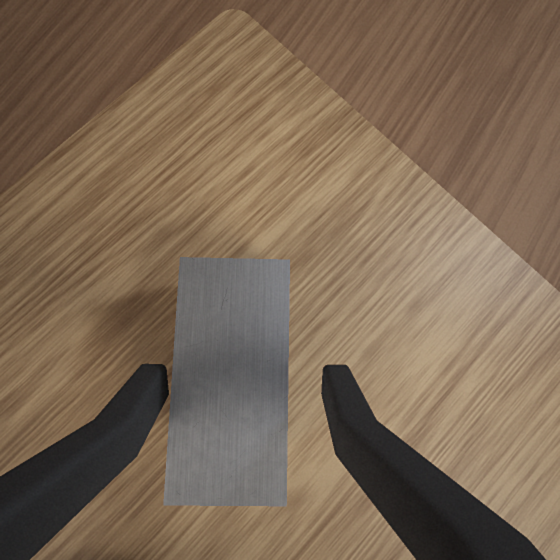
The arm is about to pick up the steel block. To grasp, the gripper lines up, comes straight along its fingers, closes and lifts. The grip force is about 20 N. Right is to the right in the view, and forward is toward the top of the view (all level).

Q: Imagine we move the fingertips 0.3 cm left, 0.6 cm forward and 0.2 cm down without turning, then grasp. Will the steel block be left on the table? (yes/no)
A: no

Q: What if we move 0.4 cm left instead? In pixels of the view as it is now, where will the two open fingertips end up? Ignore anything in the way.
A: (157, 381) and (312, 381)

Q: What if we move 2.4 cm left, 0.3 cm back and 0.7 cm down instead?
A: (110, 386) and (256, 386)
